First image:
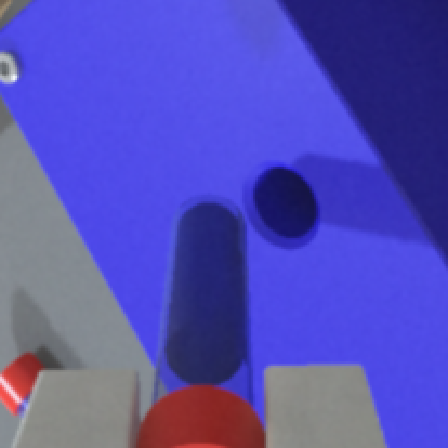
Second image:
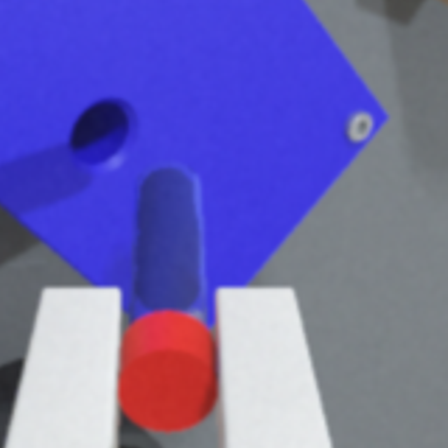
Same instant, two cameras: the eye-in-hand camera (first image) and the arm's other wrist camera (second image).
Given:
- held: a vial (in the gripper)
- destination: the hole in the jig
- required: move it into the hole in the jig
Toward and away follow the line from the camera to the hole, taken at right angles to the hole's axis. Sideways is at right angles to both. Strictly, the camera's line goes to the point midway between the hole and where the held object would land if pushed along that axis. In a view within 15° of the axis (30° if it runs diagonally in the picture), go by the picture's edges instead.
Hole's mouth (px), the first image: [280, 205]
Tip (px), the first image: [208, 226]
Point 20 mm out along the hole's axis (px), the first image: [190, 269]
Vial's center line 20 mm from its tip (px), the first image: [205, 317]
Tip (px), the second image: [167, 187]
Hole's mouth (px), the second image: [103, 136]
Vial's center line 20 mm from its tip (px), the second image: [167, 262]
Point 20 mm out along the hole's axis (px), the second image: [183, 192]
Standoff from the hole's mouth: 1.39 cm
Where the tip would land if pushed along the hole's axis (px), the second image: [113, 148]
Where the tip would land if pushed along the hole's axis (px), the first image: [269, 185]

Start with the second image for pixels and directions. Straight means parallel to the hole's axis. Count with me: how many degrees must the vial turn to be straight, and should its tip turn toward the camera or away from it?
26 degrees, toward the camera.

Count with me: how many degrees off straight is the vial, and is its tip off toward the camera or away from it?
26 degrees, away from the camera.

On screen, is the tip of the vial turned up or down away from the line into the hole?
up

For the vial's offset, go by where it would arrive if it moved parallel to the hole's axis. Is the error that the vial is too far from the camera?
Yes

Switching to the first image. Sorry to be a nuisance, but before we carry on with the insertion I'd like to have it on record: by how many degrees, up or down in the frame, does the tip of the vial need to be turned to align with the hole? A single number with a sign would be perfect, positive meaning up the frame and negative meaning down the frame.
-22°
